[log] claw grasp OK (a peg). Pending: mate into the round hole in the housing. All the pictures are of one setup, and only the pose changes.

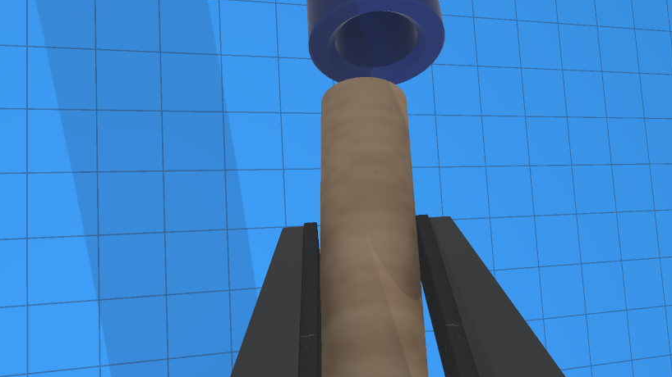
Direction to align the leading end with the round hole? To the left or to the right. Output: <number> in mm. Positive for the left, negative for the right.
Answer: -3.3
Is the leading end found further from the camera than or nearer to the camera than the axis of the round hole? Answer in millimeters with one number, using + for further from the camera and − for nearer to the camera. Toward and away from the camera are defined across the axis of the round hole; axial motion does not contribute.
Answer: 0.3
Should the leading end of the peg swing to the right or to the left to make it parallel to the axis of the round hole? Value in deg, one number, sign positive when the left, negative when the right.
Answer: 3
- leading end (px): [363, 104]
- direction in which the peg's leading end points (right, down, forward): [-0.02, -0.86, 0.51]

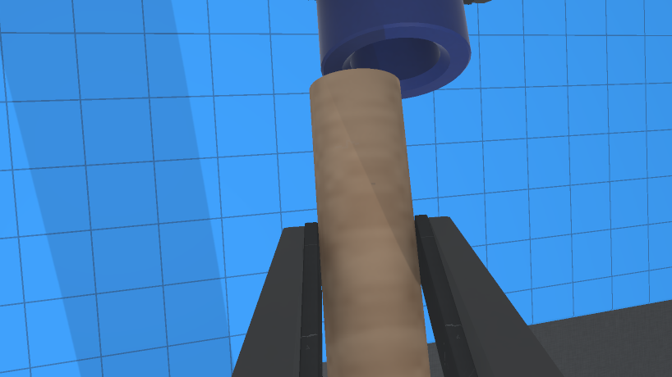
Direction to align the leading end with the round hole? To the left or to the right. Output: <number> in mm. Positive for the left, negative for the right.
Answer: -6.9
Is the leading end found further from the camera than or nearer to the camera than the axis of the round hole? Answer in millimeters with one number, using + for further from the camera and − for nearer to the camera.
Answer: -0.9
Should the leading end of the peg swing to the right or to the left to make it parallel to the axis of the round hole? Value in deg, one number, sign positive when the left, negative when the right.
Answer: 0
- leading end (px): [354, 88]
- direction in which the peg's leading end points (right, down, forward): [-0.08, -0.96, 0.26]

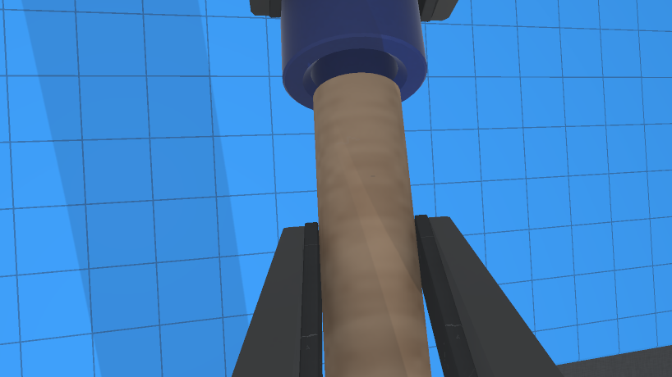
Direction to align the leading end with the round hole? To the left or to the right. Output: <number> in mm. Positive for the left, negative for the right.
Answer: 0.0
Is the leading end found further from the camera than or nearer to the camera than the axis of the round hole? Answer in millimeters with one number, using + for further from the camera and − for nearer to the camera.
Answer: 0.0
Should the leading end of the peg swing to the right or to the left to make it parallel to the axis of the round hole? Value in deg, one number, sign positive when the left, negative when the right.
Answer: 0
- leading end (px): [356, 97]
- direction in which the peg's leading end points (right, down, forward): [-0.06, -0.91, 0.42]

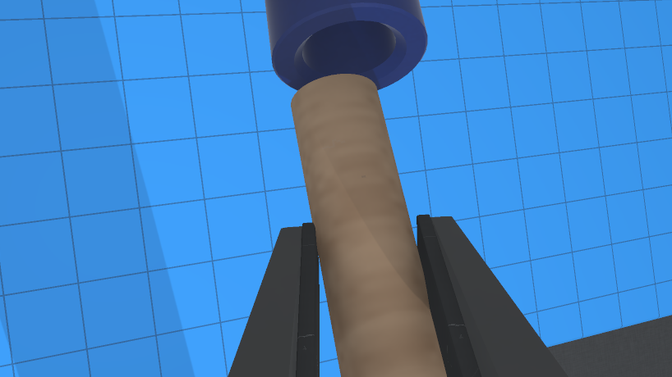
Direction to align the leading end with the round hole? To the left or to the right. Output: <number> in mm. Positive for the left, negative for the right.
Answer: -3.7
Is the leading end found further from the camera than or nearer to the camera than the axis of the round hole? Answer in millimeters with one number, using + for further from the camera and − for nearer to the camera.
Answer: 8.0
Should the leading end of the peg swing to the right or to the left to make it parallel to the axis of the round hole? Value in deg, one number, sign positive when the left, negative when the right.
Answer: -3
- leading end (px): [334, 99]
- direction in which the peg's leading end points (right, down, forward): [-0.19, -0.90, 0.40]

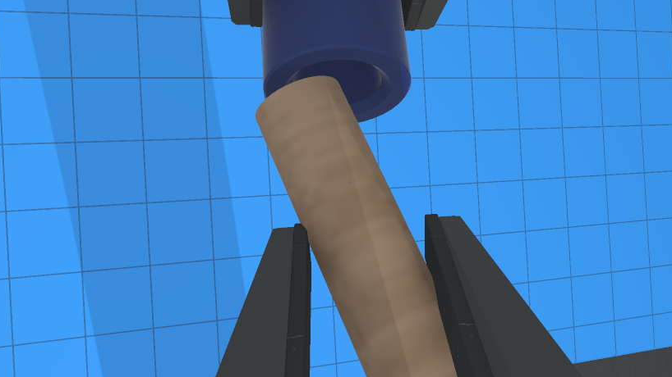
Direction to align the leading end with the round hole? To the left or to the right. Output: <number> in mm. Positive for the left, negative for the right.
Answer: -6.6
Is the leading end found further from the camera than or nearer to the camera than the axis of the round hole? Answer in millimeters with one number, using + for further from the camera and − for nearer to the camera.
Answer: -1.5
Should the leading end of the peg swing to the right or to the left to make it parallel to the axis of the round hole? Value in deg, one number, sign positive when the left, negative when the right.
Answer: -20
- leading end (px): [297, 102]
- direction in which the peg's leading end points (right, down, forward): [-0.40, -0.87, 0.28]

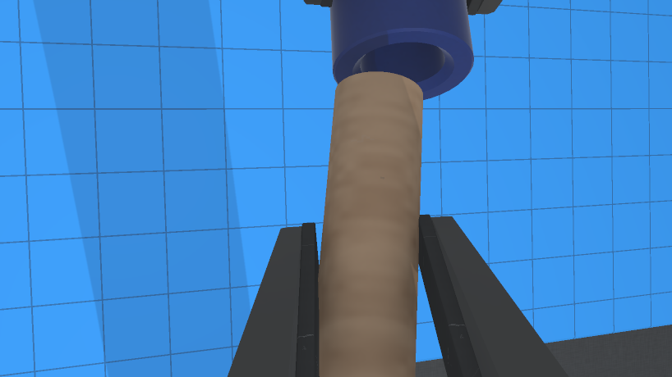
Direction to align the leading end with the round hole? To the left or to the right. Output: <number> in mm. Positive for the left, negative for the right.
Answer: -4.4
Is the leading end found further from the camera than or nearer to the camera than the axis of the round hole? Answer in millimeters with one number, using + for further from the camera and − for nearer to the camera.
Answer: -3.4
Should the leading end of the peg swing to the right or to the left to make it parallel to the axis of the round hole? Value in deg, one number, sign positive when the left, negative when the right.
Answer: 6
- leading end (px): [379, 95]
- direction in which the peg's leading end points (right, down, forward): [0.07, -0.92, 0.39]

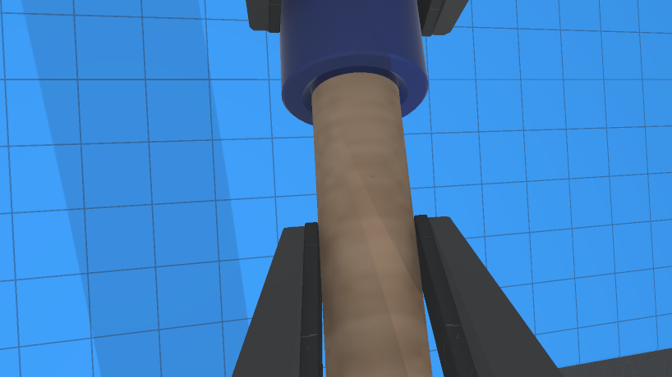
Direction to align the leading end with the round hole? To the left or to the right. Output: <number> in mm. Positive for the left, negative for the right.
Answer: 0.0
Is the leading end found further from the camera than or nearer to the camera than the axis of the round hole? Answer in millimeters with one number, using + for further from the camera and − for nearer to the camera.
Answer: 0.0
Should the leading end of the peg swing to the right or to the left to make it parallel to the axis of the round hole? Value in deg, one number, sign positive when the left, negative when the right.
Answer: 0
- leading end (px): [355, 97]
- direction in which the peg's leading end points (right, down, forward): [-0.07, -0.91, 0.41]

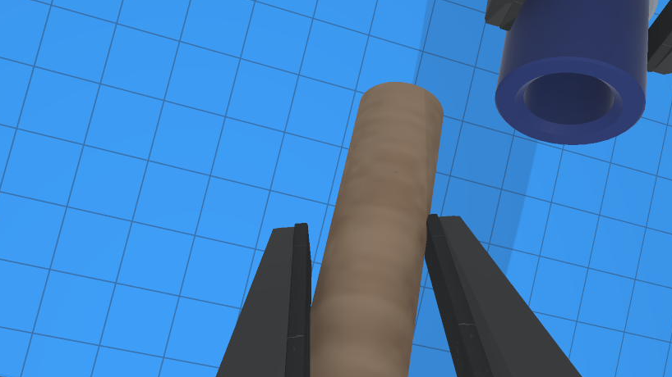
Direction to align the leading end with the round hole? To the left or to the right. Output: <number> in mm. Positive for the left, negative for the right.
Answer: -27.3
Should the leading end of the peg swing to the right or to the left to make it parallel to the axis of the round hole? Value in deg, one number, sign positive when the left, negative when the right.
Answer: -4
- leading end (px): [401, 111]
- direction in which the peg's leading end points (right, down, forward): [0.19, -0.81, 0.56]
